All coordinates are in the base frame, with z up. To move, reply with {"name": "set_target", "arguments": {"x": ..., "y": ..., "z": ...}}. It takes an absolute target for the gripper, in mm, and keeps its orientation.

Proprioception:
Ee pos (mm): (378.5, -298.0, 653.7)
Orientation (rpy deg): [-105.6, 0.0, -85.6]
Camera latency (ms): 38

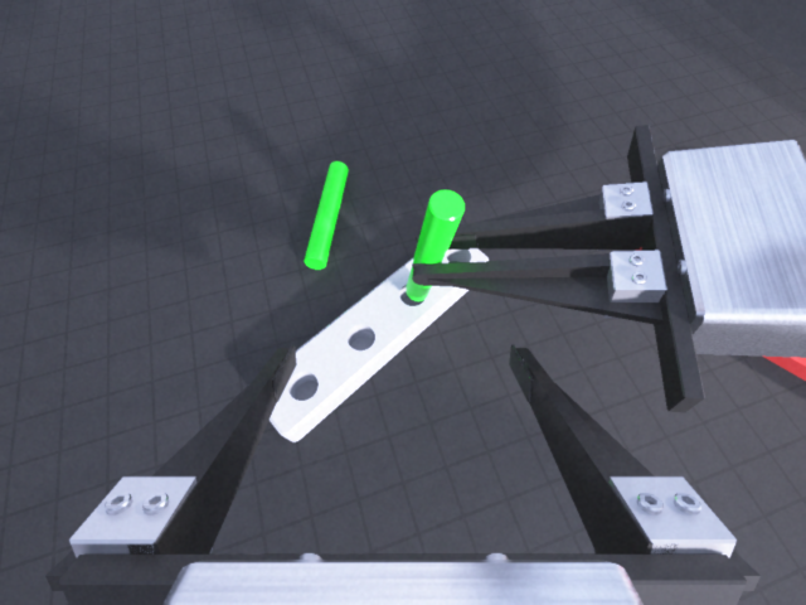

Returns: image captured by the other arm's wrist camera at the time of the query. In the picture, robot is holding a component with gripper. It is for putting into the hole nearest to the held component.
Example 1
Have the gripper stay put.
{"name": "set_target", "arguments": {"x": 378.5, "y": -298.0, "z": 653.7}}
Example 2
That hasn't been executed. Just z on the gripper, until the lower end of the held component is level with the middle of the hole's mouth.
{"name": "set_target", "arguments": {"x": 378.5, "y": -298.0, "z": 649.5}}
